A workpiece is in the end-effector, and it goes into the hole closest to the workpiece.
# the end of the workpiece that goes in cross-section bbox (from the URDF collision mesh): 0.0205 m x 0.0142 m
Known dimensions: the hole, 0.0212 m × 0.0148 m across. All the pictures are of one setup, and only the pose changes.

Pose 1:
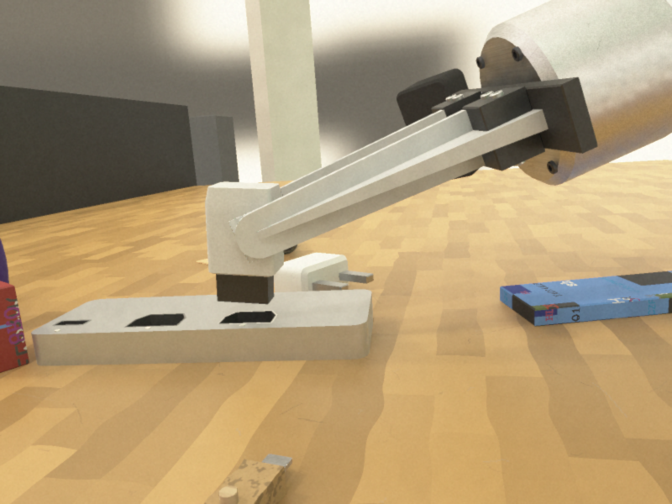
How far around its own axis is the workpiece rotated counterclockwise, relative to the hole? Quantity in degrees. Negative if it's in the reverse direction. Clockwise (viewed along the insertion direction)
-2
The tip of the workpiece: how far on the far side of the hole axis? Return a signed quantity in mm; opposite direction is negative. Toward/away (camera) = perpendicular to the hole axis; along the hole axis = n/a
-2.1

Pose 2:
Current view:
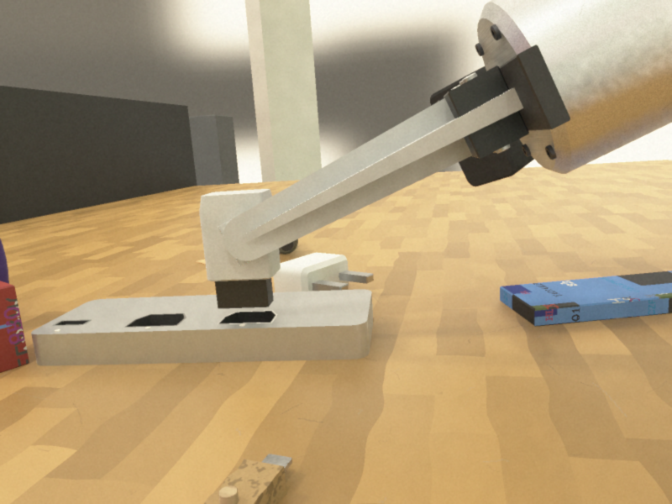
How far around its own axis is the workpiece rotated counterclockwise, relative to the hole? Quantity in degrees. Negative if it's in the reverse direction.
0
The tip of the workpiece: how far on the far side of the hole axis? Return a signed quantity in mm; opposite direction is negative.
0.0

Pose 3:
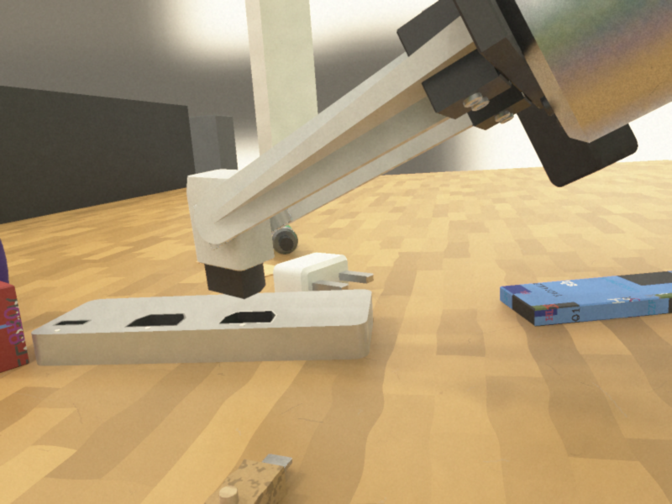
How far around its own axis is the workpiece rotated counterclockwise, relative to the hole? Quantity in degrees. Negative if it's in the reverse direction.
-32
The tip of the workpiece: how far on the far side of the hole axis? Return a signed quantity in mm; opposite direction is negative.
-7.7

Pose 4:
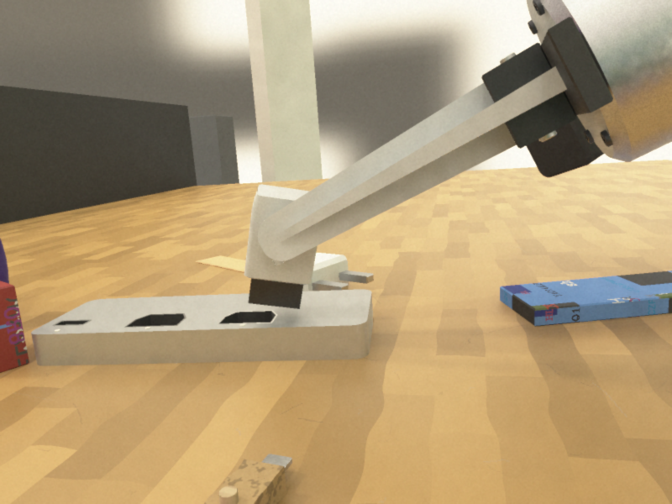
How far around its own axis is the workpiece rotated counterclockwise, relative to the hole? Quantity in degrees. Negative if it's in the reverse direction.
11
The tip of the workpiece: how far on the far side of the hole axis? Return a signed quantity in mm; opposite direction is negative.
1.2

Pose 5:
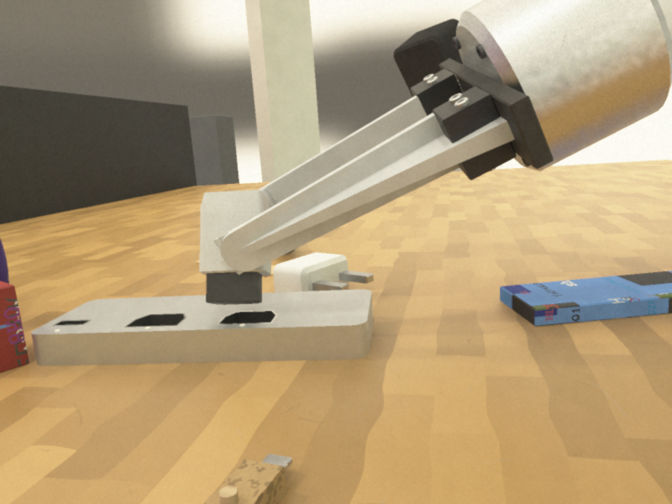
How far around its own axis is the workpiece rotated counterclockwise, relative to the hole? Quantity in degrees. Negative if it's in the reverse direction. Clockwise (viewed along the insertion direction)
2
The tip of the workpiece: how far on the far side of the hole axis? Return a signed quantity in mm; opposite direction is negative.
1.7

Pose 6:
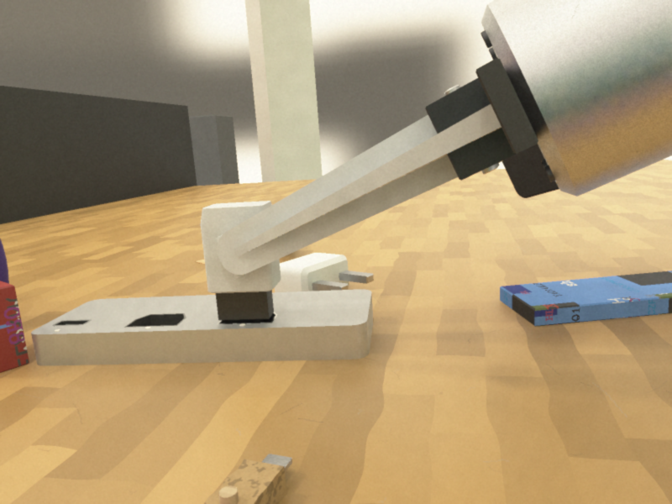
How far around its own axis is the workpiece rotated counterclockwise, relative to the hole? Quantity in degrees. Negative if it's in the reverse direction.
0
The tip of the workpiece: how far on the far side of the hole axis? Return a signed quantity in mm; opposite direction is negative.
0.1

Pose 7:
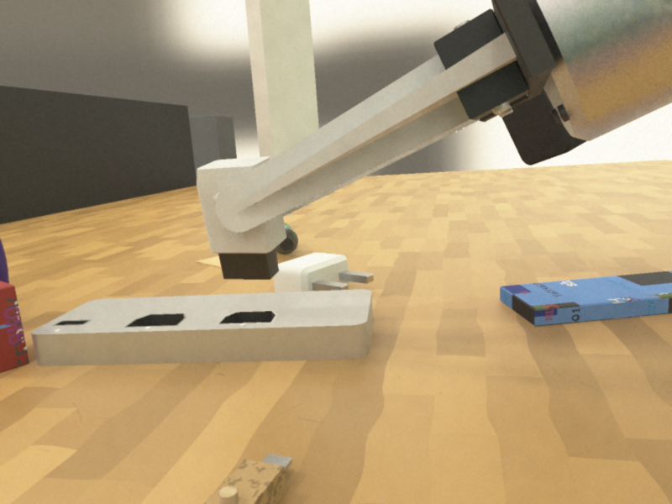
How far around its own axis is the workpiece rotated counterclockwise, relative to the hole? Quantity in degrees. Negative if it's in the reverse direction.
-12
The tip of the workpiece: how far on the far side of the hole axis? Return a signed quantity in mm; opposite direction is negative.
0.7

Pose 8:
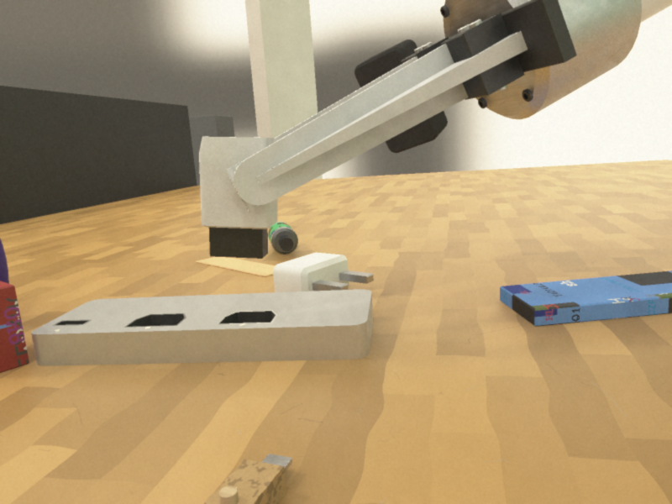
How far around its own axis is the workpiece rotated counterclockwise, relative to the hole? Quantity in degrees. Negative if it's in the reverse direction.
0
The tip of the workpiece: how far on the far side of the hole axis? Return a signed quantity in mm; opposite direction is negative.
-2.7
